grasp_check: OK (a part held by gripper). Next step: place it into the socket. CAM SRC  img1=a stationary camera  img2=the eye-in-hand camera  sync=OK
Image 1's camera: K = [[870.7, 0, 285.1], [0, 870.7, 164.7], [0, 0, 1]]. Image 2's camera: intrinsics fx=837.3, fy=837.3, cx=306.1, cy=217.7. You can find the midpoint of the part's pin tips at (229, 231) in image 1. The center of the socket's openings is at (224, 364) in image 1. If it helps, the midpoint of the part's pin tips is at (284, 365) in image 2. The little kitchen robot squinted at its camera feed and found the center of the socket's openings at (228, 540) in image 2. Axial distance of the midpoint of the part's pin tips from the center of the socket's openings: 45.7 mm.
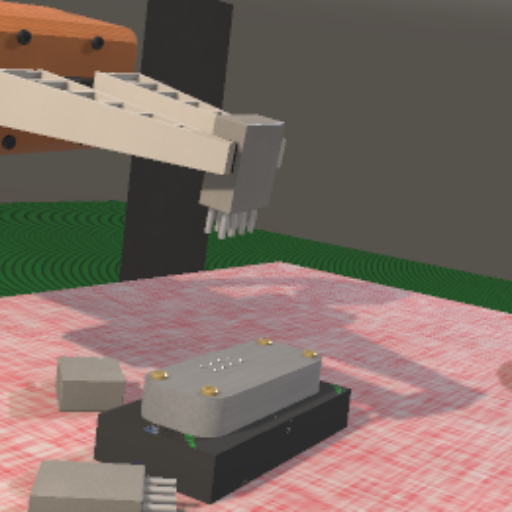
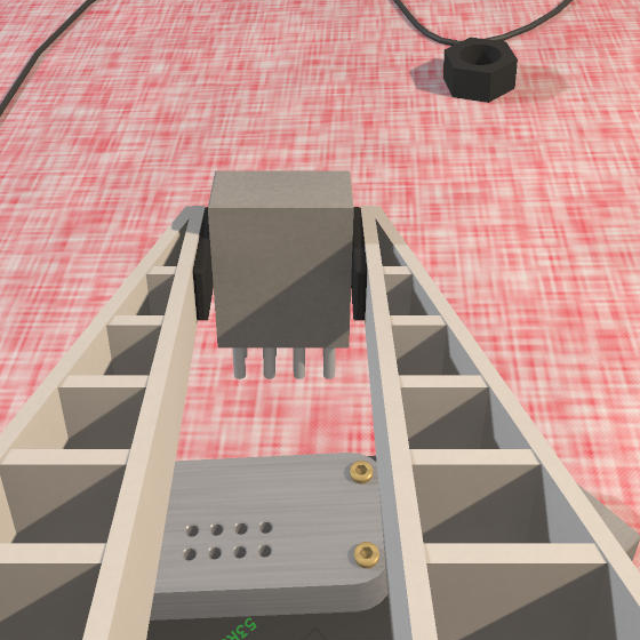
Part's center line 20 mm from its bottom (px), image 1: (241, 168)
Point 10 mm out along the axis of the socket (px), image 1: (227, 333)
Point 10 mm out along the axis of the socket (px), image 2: (221, 513)
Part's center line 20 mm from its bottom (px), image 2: (283, 270)
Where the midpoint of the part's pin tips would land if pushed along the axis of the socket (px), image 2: (305, 507)
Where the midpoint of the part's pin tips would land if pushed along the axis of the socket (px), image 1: (213, 378)
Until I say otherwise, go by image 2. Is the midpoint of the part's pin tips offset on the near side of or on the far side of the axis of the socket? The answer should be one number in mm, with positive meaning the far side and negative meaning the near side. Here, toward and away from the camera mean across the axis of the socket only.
3
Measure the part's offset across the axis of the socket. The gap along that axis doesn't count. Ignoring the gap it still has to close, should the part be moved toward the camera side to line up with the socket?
Yes
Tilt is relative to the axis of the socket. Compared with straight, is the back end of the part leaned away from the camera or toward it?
Away from the camera
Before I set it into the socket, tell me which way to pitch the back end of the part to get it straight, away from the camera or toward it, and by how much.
Toward the camera by 7°
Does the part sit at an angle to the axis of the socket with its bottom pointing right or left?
Left
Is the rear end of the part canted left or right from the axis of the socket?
Right
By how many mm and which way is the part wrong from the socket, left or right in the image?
17 mm right
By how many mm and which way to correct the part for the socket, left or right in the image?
17 mm left
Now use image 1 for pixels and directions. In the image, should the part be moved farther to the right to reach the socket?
Yes
